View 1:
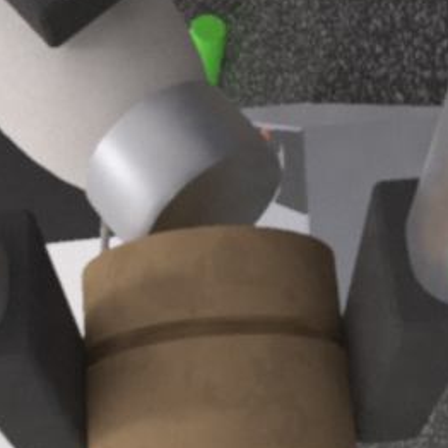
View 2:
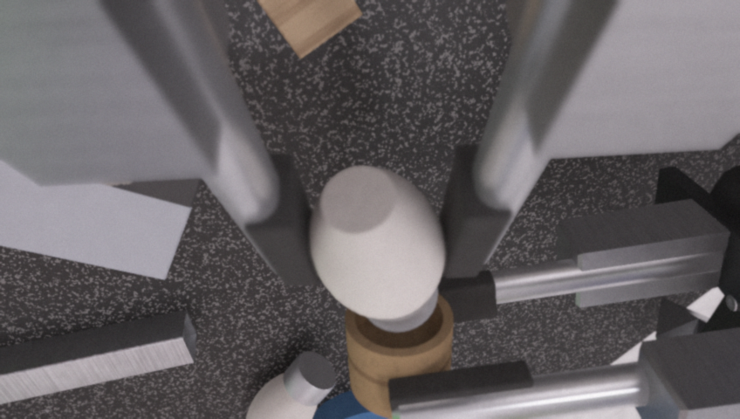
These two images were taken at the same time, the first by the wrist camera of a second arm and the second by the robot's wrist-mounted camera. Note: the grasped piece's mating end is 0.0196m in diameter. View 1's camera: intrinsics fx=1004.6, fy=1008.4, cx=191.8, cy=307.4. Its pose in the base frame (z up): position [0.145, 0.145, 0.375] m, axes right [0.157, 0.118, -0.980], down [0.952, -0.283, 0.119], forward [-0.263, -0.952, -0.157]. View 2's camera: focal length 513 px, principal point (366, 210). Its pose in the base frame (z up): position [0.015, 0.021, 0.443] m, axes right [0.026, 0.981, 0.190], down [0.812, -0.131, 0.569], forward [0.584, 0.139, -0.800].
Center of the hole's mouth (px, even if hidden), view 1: (208, 271)
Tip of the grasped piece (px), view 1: (213, 215)
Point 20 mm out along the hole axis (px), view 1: (194, 103)
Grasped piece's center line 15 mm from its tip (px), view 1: (138, 126)
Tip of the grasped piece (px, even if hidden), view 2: (398, 293)
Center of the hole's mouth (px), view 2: (398, 315)
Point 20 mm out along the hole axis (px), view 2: (397, 251)
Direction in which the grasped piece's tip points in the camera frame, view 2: [0.18, 0.45, 0.88]
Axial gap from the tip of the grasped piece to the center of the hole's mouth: 6.3 mm
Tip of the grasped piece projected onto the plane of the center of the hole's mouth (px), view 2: (398, 312)
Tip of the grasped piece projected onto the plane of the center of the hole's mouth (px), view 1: (218, 270)
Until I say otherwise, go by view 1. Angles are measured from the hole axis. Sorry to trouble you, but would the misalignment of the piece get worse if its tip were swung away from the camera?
No
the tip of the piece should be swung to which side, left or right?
left
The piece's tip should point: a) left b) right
a
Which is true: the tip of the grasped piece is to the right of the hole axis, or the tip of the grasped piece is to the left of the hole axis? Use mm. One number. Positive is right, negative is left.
1.1
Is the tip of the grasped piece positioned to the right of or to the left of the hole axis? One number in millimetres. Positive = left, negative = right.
-1.1
